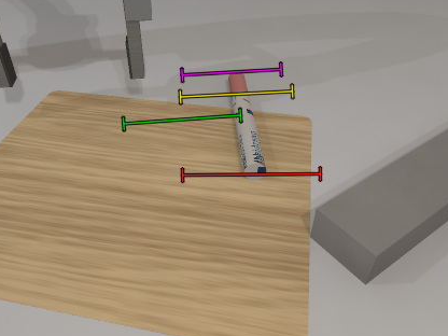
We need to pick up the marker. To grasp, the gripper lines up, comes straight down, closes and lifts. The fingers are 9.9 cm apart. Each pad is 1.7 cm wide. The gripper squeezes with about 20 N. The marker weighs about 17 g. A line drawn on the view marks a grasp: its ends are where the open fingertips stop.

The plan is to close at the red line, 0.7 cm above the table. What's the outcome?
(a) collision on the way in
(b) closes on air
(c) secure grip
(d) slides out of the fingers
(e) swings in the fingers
c
